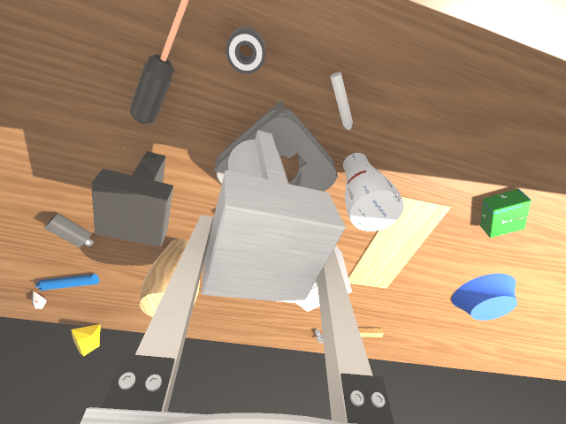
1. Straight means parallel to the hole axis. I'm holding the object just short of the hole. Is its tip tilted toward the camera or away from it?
Away from the camera.
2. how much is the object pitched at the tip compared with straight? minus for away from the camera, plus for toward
-4°
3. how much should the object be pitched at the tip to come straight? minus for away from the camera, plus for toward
+4°
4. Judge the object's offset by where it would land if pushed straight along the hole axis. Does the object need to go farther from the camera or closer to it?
Farther from the camera, by 19.7 mm.
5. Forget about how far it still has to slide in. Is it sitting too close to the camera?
Yes
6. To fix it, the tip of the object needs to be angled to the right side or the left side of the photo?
It needs to be angled to the right side.
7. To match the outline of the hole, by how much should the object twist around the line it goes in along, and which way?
Clockwise, 31°.
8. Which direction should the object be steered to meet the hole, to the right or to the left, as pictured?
It should be steered to the right.
